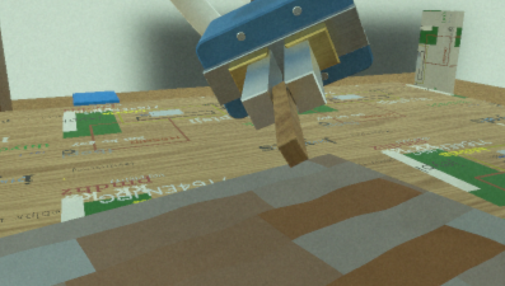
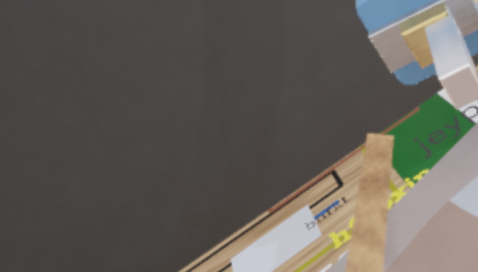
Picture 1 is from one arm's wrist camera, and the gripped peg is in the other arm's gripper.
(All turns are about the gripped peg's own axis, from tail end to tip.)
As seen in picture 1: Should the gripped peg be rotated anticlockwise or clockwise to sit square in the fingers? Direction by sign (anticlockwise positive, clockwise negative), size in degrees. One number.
-6.1
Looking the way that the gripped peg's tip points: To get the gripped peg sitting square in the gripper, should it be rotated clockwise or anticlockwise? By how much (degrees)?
6.1° anticlockwise
